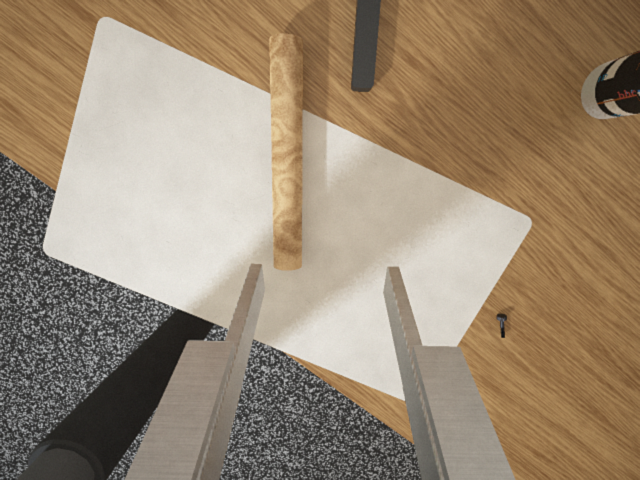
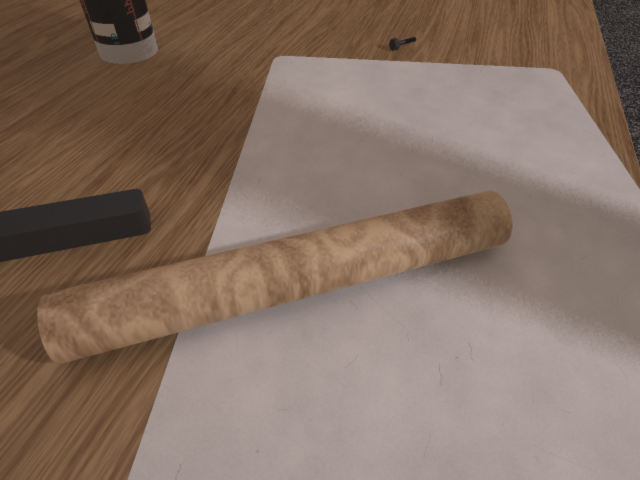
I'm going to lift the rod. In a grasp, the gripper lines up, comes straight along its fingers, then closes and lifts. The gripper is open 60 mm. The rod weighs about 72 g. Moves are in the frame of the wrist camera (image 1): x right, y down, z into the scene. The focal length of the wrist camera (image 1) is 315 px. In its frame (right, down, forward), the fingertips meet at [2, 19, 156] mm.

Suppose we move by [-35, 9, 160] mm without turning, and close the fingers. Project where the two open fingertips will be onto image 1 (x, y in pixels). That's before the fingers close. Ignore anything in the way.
[257, 267] and [317, 268]

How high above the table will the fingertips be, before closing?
8 mm

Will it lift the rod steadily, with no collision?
Yes.
